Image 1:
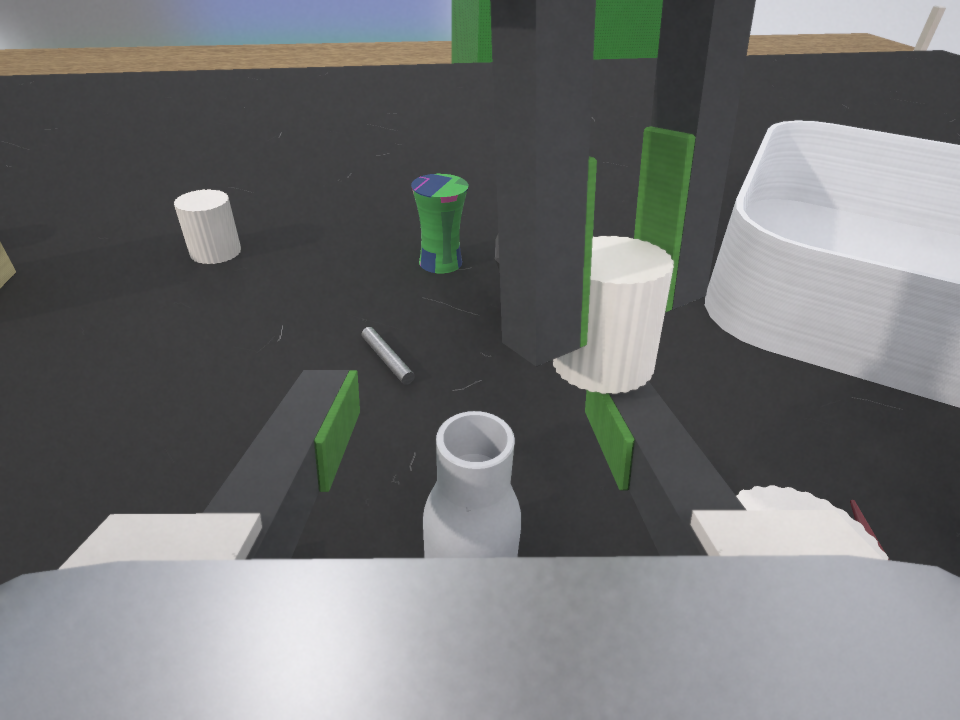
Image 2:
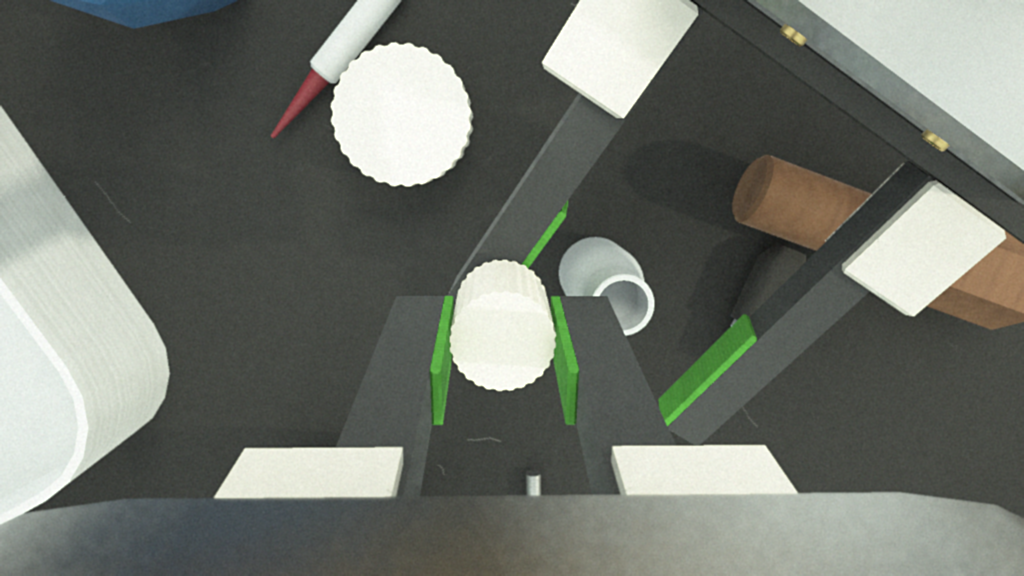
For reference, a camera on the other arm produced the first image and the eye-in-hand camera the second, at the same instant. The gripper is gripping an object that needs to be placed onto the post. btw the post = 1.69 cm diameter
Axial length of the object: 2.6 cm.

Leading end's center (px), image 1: (602, 363)
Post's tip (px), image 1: (475, 437)
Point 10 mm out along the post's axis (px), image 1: (476, 403)
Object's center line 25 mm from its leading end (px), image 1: (615, 262)
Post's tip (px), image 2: (622, 305)
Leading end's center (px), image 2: (501, 303)
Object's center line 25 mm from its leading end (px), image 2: (502, 340)
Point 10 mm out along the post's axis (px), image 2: (630, 314)
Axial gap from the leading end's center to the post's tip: 9.0 mm
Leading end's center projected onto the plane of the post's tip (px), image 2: (501, 295)
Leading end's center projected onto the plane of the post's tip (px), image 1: (596, 392)

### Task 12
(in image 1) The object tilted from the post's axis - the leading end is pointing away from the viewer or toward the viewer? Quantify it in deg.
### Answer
Toward, 4.1 degrees

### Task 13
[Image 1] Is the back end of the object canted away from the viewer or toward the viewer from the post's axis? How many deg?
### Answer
Away, 4.1 degrees

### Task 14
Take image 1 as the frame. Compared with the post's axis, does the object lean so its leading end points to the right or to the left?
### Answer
Right

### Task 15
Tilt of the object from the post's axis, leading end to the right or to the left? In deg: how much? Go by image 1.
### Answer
Right, 3.5 degrees

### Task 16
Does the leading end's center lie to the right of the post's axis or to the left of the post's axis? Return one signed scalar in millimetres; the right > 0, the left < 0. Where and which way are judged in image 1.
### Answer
25.6

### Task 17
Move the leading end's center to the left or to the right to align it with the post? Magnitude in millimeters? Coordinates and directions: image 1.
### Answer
Left, 25.6 mm

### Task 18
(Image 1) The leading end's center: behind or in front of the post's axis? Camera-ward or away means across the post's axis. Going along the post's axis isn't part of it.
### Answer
Behind

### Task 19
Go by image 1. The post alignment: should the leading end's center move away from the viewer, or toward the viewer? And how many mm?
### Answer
Toward, 20.0 mm

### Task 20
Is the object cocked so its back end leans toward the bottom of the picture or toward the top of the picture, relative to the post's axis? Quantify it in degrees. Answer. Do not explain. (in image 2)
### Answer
Down, 5.3 degrees
